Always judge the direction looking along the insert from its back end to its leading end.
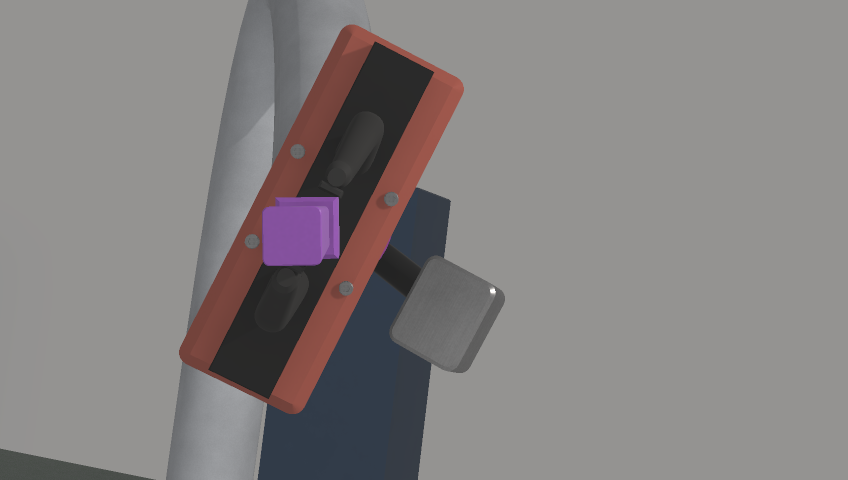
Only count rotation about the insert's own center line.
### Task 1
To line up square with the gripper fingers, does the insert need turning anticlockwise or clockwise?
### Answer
Anticlockwise
